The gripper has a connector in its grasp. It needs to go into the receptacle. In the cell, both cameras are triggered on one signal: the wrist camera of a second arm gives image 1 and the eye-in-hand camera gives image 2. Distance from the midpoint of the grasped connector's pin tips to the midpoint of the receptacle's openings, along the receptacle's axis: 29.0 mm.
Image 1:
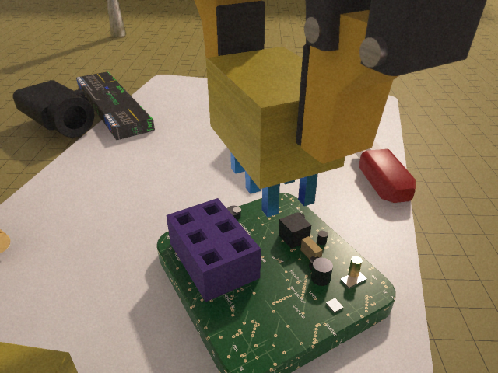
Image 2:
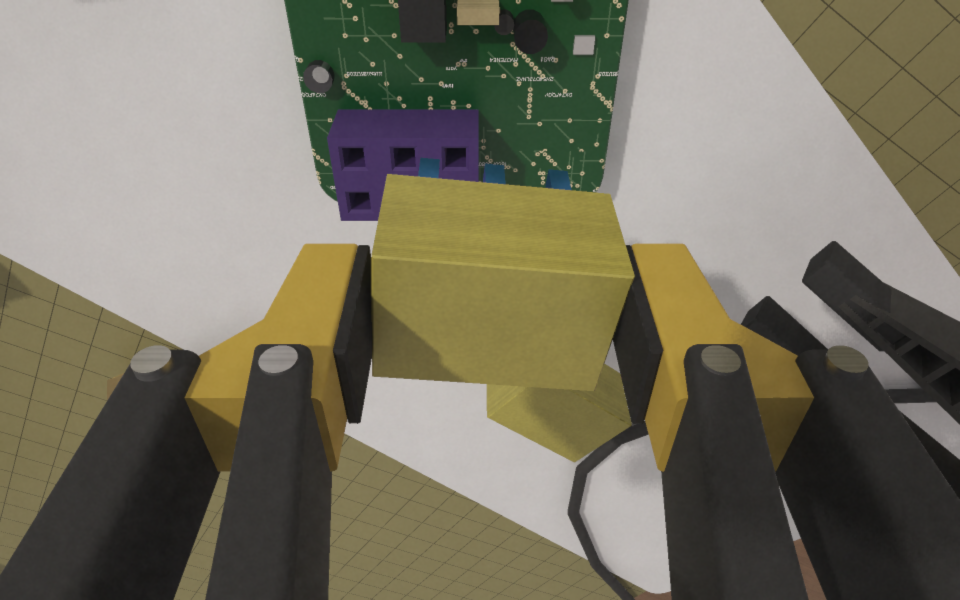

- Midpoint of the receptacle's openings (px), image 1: [211, 231]
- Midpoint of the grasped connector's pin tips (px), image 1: [270, 184]
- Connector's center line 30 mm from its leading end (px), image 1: [273, 95]
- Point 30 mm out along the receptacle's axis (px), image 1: [206, 163]
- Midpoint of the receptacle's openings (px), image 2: [406, 181]
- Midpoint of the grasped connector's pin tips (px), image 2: [489, 199]
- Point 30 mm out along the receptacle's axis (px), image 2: [393, 256]
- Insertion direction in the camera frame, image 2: [0.00, -0.65, 0.76]
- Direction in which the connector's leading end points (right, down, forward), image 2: [-0.01, -0.66, 0.75]
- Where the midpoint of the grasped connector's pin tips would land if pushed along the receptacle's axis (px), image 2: [488, 132]
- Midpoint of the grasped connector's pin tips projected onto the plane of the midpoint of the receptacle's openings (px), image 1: [267, 251]
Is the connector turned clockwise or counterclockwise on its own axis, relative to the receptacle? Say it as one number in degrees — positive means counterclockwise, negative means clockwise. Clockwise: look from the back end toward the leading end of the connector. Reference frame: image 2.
-6
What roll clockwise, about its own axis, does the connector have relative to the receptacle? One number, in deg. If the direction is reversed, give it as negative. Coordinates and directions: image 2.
6
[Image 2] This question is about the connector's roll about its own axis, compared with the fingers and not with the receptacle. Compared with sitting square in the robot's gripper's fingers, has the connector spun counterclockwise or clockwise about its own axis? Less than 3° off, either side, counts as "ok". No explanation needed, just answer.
Clockwise
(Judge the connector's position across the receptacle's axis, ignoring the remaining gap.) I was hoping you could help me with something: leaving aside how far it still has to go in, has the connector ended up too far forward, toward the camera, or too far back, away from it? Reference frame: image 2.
forward
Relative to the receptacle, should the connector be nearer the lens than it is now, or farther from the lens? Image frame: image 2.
Farther
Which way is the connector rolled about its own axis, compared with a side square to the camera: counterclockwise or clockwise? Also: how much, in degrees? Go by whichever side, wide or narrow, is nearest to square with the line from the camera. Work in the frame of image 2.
Clockwise, 8°
